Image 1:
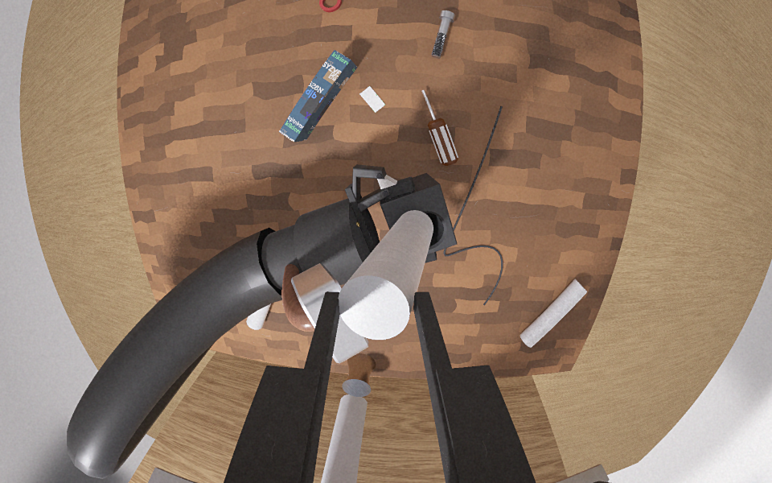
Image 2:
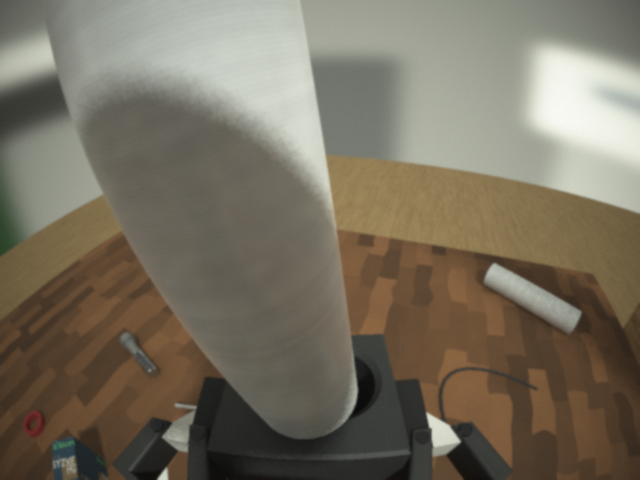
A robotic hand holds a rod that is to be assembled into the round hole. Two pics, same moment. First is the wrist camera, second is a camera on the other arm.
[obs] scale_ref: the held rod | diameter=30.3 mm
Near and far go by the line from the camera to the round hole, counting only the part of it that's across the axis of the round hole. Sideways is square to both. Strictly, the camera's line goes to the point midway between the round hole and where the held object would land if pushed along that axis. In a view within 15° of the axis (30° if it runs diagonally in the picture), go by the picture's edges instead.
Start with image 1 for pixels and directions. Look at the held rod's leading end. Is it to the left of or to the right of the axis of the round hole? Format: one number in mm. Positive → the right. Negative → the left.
-8.0
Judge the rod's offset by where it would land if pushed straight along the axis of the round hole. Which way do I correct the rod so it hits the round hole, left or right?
right
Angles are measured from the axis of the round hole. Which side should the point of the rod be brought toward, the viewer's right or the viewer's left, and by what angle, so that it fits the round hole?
The viewer's left, 12°
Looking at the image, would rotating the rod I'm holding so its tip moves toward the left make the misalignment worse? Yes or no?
No
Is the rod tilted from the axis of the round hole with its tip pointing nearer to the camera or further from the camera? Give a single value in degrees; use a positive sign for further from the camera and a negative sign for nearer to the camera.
10
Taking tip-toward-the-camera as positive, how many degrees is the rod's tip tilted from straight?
-10 degrees
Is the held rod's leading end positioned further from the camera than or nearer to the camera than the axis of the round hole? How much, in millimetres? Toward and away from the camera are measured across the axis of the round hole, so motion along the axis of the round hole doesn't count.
nearer, 7.9 mm
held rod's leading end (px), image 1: (414, 228)
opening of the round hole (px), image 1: (426, 230)
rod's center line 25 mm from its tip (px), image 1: (410, 236)
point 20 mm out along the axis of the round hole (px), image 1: (430, 239)
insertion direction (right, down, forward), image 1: [-0.02, -0.36, 0.93]
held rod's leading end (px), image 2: (305, 391)
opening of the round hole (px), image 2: (329, 378)
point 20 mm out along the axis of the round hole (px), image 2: (330, 333)
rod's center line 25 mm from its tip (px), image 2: (285, 348)
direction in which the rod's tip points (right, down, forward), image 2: [0.15, 0.78, 0.60]
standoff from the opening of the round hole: 4.1 mm
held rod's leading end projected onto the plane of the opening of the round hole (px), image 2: (306, 399)
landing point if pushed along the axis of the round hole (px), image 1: (414, 226)
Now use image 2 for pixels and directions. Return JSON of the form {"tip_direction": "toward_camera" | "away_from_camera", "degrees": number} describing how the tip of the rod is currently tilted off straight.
{"tip_direction": "away_from_camera", "degrees": 13}
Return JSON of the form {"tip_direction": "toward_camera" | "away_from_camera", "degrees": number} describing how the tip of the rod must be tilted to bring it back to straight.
{"tip_direction": "toward_camera", "degrees": 13}
